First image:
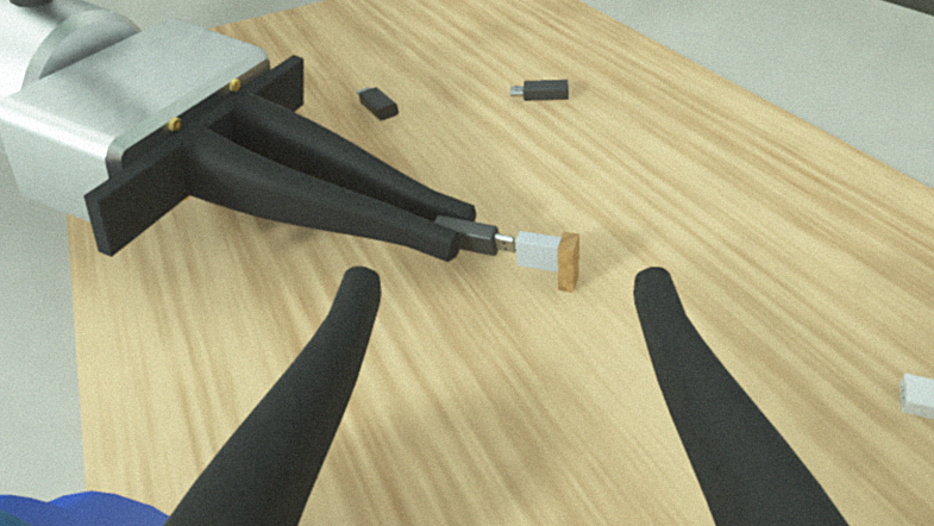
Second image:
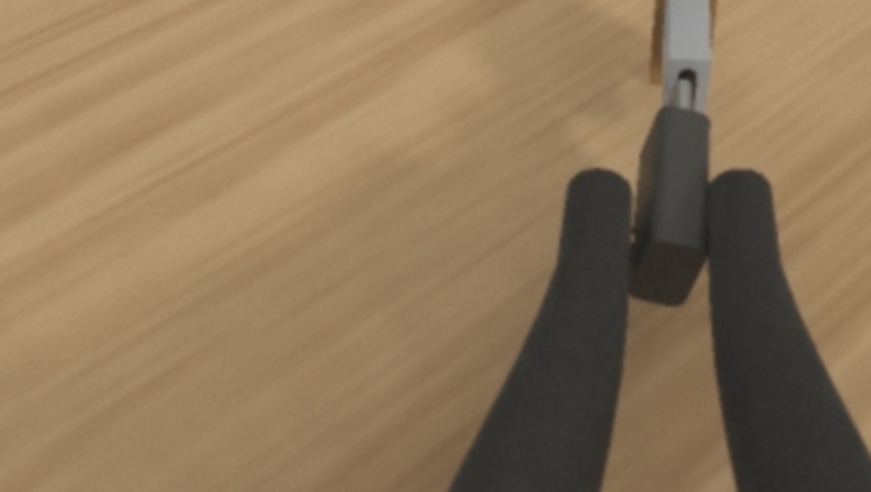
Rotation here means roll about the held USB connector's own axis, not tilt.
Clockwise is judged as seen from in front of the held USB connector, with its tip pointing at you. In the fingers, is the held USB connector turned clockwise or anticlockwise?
Anticlockwise
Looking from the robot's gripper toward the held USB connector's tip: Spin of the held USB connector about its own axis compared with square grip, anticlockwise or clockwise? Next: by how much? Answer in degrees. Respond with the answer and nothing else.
Clockwise, 16.6 degrees
